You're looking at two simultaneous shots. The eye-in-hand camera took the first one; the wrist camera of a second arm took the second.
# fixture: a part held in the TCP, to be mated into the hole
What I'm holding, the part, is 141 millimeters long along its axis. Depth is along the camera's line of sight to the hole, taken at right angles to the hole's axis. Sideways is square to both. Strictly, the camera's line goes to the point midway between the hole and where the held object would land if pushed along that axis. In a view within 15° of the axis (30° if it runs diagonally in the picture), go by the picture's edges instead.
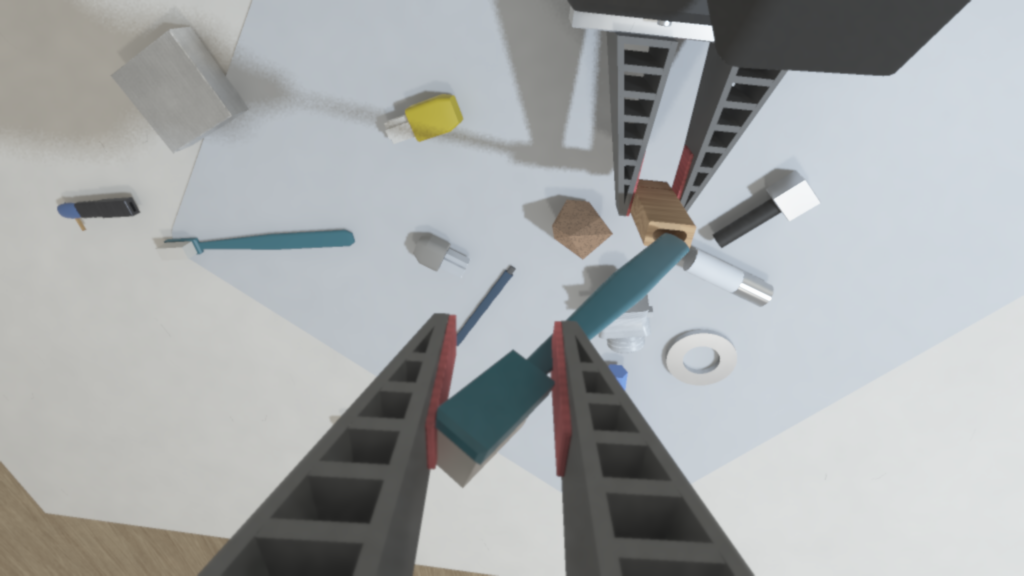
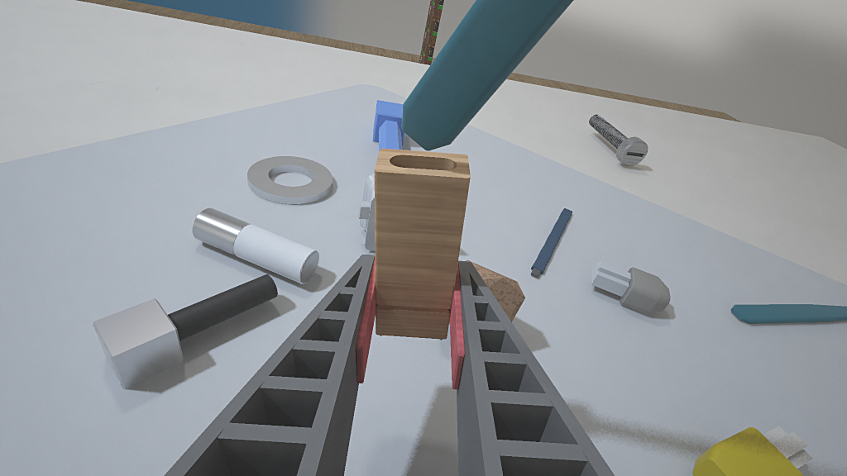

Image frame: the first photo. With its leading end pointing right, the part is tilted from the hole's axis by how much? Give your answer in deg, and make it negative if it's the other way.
19

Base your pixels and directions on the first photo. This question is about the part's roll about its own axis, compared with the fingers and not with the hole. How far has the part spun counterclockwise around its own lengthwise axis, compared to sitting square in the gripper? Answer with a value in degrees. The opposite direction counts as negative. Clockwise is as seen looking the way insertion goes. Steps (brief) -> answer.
Across its leading end, its midline runs from (670, 236) to (685, 245)
Square in the fingers, that would run from (668, 239) to (687, 242)
So it's rolled about 21° clockwise
Final answer: -21

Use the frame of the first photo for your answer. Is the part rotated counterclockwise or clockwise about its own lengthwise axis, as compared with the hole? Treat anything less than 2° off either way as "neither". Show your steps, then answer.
Across its leading end, its midline runs from (670, 236) to (685, 245)
Matched to the hole, that would run from (669, 238) to (686, 243)
So it's rolled about 16° clockwise
Final answer: clockwise

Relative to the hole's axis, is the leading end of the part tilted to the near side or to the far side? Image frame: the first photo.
far side

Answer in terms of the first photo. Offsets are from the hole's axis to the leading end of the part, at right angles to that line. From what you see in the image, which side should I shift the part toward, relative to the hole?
The left

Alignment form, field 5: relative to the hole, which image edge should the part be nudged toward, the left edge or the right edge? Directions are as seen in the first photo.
Left edge
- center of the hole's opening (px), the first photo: (669, 235)
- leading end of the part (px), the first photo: (677, 240)
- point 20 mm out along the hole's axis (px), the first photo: (682, 261)
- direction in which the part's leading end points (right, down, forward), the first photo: [0.52, -0.30, 0.80]
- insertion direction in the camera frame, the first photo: [0.02, -0.54, 0.84]
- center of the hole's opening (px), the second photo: (423, 162)
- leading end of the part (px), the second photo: (415, 138)
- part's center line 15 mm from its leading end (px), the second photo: (463, 76)
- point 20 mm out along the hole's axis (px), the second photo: (430, 58)
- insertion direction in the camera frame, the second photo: [-0.06, 0.80, 0.59]
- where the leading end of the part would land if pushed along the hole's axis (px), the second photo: (414, 163)
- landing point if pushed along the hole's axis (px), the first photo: (674, 234)
